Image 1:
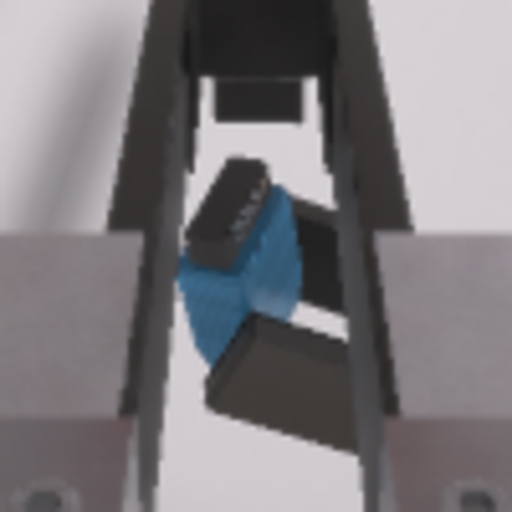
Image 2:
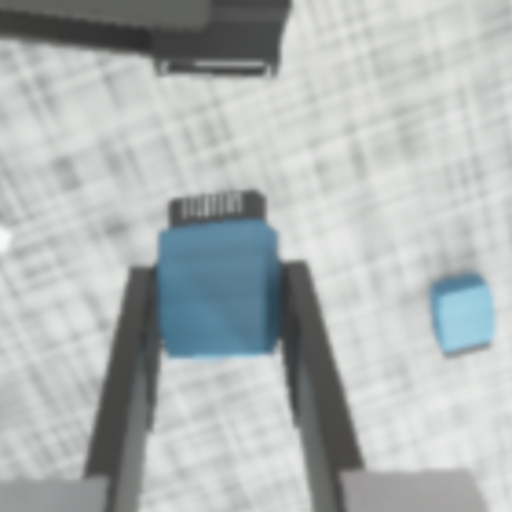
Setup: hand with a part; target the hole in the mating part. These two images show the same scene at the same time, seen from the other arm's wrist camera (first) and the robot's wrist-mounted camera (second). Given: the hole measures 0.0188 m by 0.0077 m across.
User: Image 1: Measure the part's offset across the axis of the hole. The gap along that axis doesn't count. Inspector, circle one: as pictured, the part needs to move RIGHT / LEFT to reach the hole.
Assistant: Right
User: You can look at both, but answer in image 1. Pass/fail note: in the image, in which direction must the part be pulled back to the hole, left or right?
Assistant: Right
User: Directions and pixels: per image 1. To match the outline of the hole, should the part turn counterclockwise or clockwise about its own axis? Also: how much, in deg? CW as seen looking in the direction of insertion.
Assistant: Clockwise, 21 degrees
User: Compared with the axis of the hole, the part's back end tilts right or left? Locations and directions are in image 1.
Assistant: Right
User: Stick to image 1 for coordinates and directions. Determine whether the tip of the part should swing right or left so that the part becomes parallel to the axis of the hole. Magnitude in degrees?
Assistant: Right, 8 degrees
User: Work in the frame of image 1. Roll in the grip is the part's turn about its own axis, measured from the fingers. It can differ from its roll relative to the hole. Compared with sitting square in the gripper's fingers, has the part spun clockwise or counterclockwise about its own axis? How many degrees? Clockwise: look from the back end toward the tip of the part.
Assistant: Counterclockwise, 21 degrees
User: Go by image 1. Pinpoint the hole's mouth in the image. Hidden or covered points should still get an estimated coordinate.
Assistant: (260, 74)
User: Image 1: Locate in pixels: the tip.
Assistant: (226, 196)
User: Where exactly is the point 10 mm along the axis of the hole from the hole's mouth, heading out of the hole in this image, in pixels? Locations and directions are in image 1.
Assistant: (261, 131)
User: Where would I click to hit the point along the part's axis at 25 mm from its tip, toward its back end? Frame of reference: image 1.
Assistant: (250, 309)
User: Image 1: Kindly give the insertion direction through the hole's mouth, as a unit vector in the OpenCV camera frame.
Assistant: [0.00, -0.86, -0.51]
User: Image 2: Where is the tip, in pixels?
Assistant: (216, 197)
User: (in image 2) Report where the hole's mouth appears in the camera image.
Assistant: (216, 70)
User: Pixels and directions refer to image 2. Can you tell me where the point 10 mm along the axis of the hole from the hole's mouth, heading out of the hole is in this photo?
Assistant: (216, 125)
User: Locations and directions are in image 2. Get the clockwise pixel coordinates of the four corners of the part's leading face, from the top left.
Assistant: (165, 198), (256, 187), (268, 196), (180, 206)
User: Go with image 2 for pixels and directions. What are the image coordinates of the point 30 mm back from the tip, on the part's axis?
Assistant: (221, 356)
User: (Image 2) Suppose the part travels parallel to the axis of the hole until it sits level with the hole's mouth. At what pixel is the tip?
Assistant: (218, 77)
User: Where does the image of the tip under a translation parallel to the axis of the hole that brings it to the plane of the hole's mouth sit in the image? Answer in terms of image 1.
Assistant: (223, 73)
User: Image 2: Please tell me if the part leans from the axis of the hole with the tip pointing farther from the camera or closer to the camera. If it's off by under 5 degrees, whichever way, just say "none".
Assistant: Farther
